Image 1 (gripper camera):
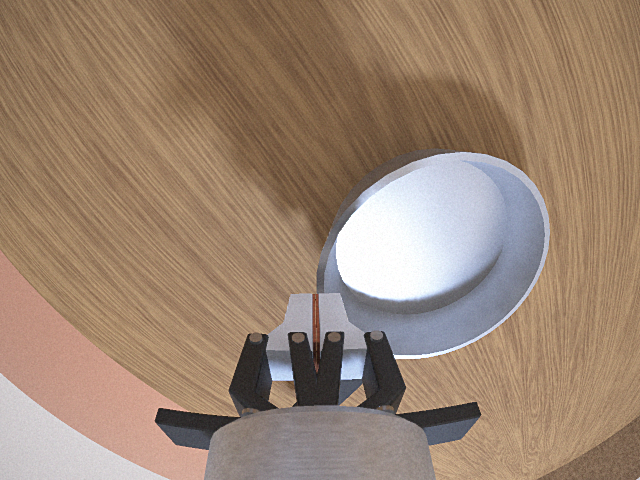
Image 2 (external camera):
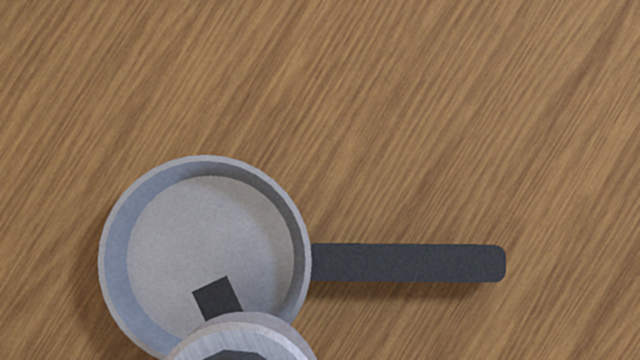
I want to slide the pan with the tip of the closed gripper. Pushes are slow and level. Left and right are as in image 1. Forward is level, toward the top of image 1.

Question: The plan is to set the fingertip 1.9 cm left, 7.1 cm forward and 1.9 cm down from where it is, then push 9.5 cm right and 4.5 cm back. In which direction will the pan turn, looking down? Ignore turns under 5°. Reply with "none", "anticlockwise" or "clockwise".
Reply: clockwise

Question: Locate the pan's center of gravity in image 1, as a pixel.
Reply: (420, 270)
